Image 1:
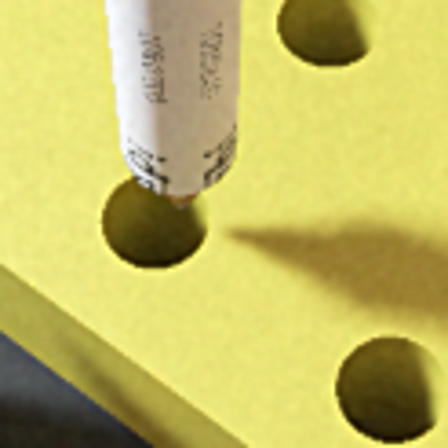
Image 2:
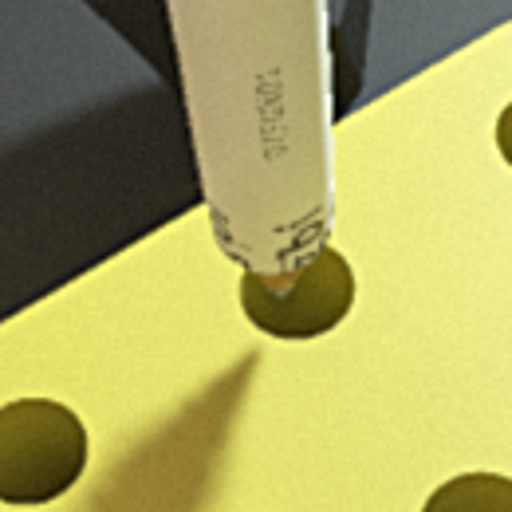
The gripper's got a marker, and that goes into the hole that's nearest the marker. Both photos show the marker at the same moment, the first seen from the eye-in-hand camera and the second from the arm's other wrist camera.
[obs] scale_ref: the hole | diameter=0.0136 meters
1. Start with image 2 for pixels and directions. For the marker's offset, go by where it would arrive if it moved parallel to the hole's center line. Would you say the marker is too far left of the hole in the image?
Yes
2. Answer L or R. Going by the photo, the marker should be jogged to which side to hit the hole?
R
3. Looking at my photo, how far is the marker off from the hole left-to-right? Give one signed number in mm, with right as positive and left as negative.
-1.8 mm
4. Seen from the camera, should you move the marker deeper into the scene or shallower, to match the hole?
Deeper
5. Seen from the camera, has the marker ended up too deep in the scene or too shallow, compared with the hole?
Too shallow
